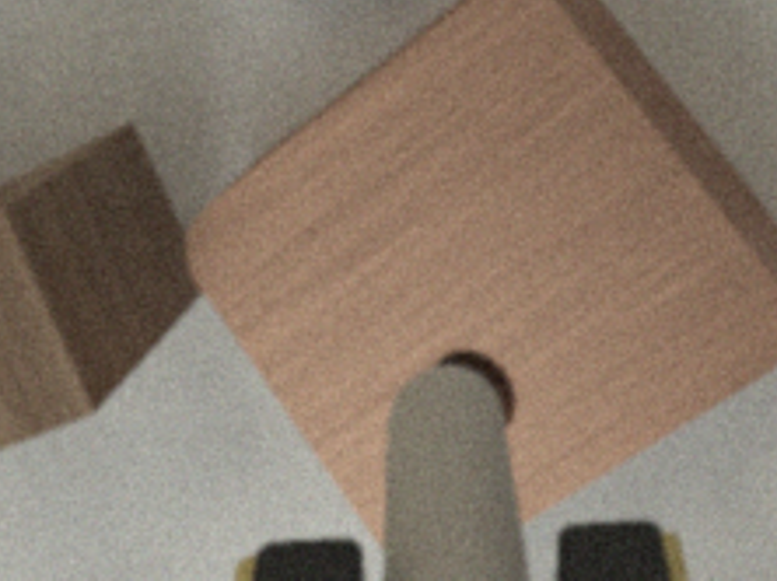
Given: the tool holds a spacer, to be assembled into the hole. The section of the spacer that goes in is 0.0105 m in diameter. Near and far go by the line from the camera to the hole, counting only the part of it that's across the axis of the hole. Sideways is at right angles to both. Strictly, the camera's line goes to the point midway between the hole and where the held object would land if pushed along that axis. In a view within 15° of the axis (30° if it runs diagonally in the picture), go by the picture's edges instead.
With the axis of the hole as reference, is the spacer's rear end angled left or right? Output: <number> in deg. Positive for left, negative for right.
-16
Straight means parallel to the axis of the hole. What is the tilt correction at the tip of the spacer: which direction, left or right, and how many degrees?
Right, 16°
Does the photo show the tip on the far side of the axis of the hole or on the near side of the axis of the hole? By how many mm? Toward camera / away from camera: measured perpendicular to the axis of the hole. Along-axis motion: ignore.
19.1 mm to the near side
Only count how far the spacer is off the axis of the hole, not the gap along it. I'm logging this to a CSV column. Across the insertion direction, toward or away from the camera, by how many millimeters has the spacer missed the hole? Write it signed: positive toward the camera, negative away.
19.1
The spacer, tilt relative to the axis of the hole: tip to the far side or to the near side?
Far side
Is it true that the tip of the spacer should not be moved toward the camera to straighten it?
No
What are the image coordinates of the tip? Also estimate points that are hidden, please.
[445, 426]
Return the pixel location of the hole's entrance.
[471, 394]
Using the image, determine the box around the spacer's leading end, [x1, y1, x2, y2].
[386, 365, 503, 488]
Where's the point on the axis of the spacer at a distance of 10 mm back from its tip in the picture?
[451, 506]
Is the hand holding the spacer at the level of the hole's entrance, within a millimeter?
No
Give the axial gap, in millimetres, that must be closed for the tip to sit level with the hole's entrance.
28.8 mm
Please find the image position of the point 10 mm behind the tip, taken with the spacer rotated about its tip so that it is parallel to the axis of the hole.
[408, 517]
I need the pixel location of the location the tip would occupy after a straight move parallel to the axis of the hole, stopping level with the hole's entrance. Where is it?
[516, 251]
